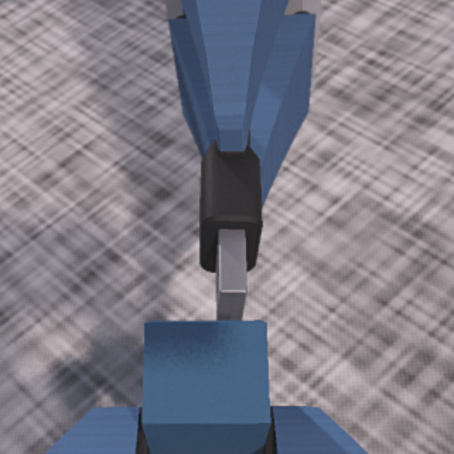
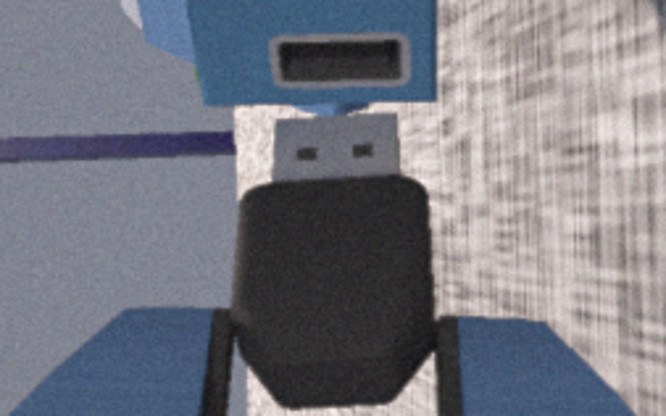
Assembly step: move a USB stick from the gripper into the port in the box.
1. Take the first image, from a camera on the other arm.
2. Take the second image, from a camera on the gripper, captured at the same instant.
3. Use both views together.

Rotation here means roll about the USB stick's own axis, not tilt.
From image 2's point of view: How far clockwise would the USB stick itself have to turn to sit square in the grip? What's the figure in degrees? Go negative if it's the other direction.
7

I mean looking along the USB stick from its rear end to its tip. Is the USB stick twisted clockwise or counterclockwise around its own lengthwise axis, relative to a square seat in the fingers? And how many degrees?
counterclockwise, 7°

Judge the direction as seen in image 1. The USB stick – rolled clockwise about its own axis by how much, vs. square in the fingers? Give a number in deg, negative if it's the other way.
7

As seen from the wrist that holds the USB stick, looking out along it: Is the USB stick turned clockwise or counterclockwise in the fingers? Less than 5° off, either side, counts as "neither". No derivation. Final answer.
counterclockwise
